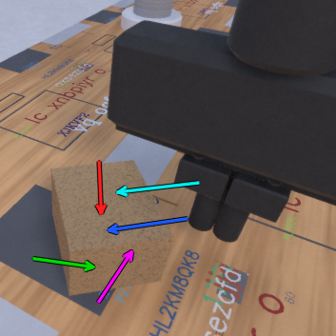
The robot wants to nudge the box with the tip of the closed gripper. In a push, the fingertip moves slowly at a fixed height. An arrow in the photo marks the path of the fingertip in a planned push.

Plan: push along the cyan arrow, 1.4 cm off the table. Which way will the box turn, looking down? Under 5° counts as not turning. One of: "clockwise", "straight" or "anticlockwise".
anticlockwise

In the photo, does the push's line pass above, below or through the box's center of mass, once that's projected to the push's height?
Above it

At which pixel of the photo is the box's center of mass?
[103, 222]

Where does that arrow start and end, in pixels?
From [198, 182] to [118, 192]
